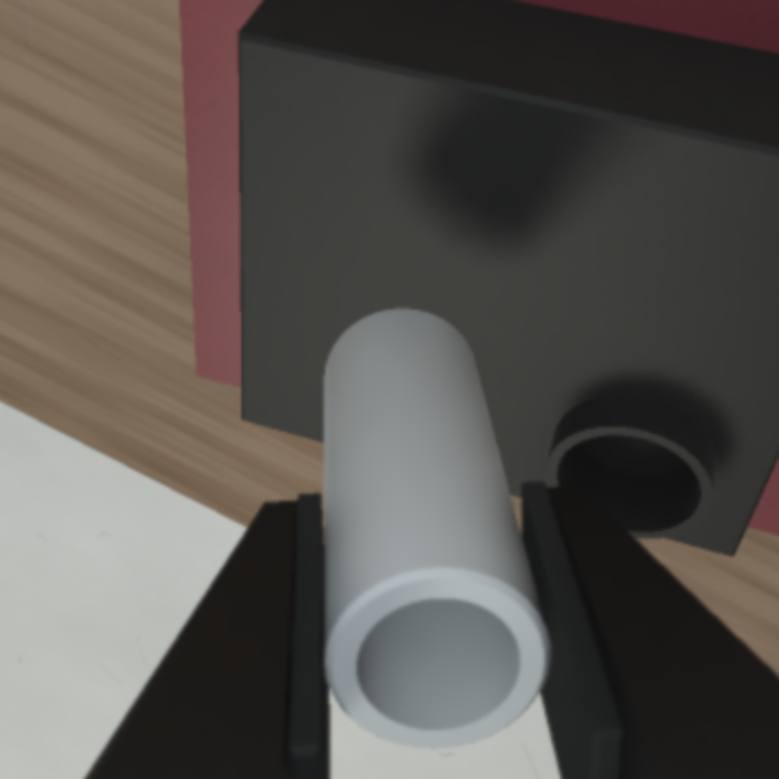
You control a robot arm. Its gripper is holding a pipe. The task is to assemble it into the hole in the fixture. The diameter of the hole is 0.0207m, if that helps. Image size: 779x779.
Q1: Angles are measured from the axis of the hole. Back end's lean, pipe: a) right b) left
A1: a

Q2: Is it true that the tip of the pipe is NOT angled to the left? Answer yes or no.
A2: no

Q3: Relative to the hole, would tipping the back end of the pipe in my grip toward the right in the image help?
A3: No

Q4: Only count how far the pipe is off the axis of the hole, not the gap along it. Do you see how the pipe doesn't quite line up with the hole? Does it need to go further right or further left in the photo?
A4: It needs to go further right.

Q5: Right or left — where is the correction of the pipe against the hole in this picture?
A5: Right

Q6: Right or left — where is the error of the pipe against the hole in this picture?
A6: Left

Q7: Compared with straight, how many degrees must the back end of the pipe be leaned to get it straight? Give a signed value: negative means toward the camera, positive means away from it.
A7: +21°

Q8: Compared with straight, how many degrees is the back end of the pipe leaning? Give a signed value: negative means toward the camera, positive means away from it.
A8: -21°

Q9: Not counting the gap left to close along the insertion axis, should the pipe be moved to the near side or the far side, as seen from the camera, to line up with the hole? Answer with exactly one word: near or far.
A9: far

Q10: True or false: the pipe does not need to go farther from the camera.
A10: False
